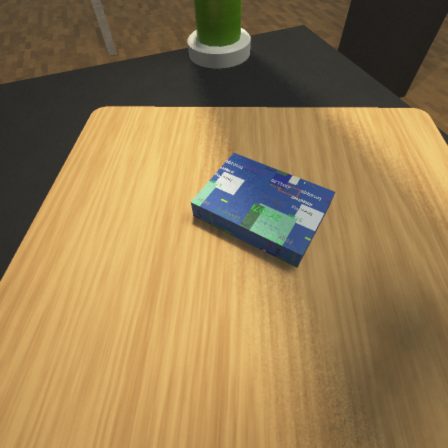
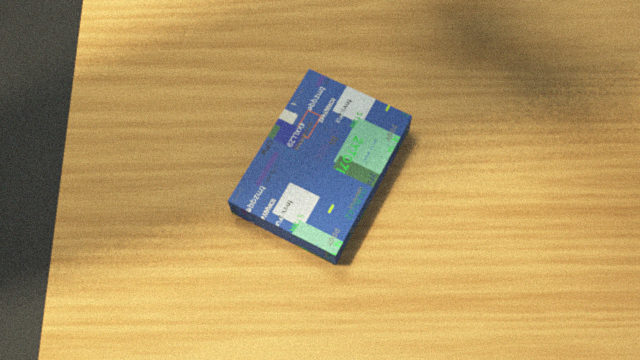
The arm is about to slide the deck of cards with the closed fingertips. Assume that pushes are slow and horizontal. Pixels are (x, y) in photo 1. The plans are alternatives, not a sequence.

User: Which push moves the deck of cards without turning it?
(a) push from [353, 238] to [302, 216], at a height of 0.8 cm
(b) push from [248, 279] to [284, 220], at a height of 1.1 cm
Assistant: (a)

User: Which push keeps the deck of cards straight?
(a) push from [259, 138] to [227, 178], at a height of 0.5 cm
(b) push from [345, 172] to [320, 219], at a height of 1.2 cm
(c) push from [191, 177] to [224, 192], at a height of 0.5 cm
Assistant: (c)

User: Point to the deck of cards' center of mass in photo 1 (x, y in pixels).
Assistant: [262, 204]

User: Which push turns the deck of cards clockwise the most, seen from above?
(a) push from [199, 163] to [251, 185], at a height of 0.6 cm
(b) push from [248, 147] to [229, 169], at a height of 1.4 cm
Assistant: (a)
